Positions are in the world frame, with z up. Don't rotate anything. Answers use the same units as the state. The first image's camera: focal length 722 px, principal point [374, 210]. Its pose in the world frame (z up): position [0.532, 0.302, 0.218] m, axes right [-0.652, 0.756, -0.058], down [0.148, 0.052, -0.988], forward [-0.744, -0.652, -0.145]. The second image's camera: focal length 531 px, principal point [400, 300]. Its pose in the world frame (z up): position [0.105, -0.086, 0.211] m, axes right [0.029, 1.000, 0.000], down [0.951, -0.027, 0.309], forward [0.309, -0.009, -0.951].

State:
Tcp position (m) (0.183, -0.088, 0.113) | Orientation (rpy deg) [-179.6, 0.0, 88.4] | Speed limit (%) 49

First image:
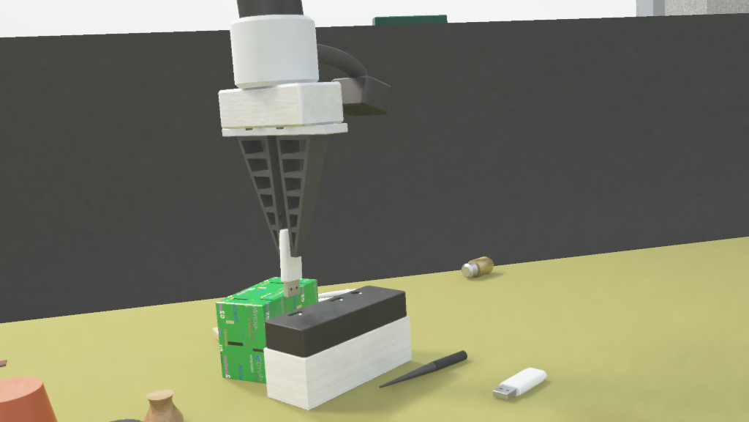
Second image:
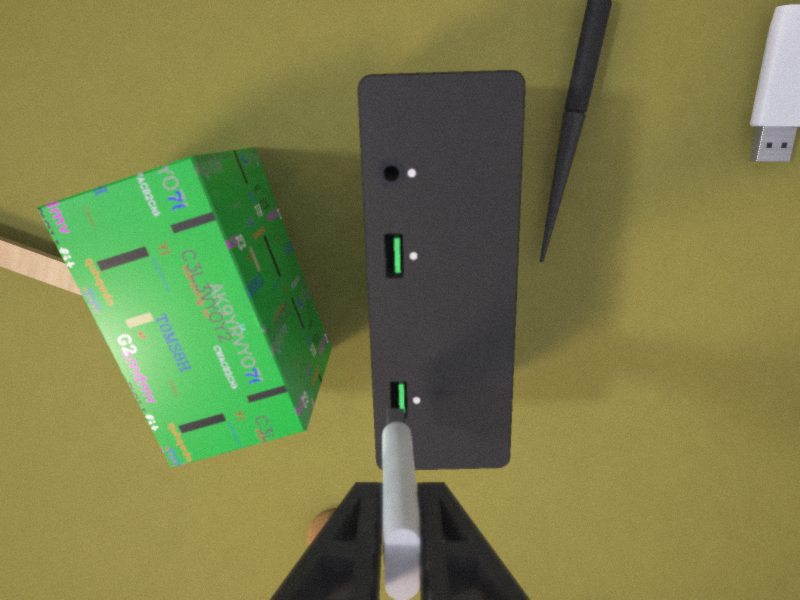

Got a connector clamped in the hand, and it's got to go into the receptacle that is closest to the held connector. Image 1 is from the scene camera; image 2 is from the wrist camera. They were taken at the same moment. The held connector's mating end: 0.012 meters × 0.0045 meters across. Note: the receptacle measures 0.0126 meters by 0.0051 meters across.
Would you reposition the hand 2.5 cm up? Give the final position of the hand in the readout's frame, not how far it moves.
(0.183, -0.088, 0.138)
